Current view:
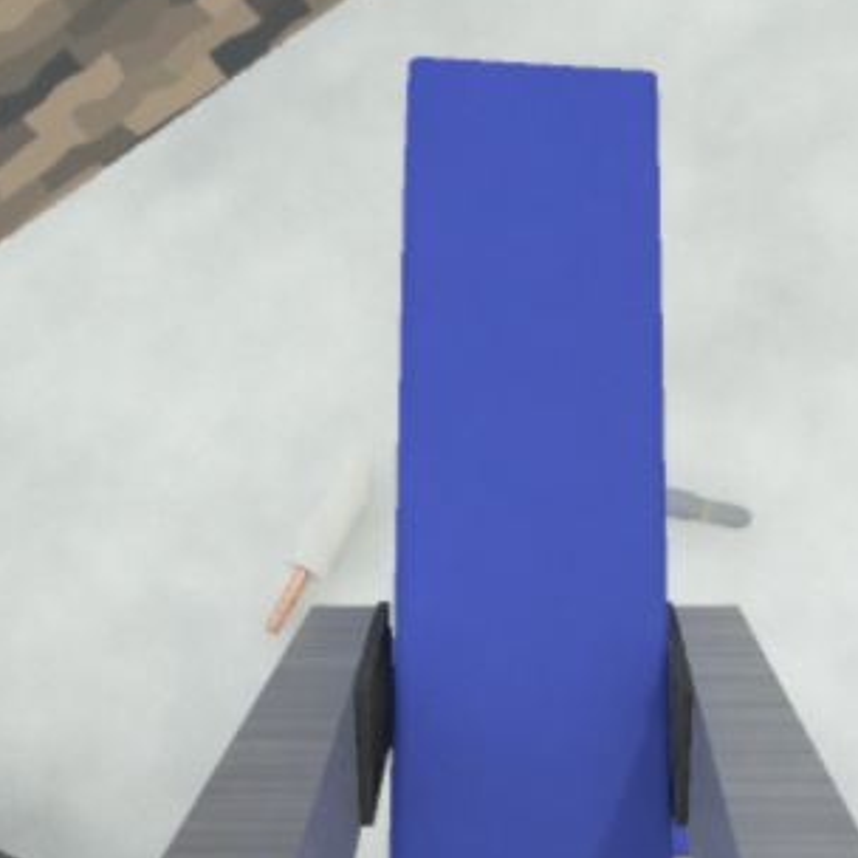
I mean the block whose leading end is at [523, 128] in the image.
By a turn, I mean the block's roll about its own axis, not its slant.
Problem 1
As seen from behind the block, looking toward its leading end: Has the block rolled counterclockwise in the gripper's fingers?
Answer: no
